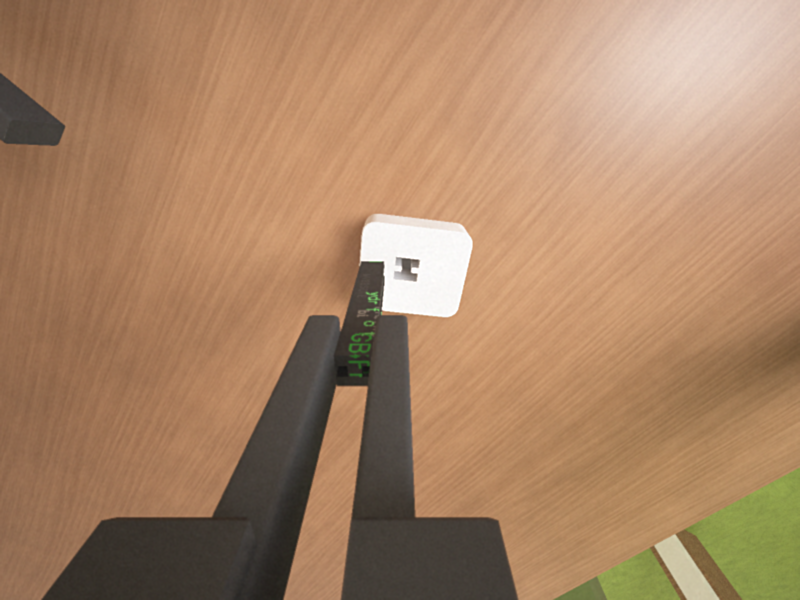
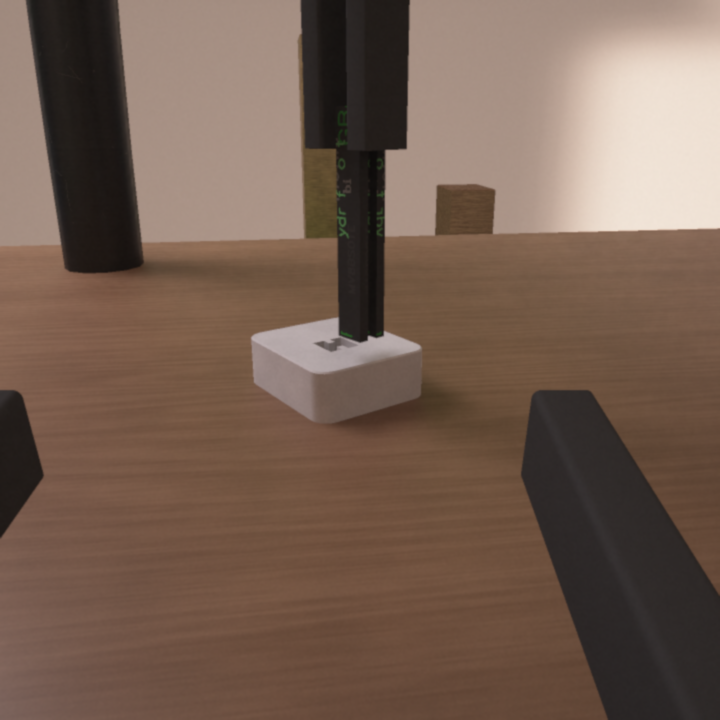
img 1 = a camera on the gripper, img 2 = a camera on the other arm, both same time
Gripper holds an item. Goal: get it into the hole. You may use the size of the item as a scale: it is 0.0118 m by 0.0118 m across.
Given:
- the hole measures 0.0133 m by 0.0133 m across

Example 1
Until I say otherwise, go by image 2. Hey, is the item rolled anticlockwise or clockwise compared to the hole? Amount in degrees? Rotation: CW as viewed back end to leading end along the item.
Anticlockwise, 7 deg
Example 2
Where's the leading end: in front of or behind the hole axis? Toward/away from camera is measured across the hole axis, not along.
In front
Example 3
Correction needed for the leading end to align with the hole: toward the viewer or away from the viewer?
Away
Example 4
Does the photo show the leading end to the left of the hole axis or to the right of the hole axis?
Right
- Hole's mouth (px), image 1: (406, 269)
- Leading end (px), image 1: (373, 271)
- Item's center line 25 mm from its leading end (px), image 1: (369, 292)
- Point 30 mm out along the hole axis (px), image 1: (407, 294)
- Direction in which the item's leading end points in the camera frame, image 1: [0.00, -0.46, 0.89]
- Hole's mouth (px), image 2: (335, 344)
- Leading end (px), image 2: (361, 335)
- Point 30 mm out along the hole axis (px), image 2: (334, 269)
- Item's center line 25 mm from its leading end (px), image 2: (361, 269)
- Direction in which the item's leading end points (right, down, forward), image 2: [0.00, 0.94, 0.34]
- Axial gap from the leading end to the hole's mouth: 7.9 mm
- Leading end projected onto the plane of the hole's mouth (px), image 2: (361, 356)
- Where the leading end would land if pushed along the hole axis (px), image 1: (374, 266)
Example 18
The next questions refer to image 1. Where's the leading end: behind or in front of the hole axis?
In front
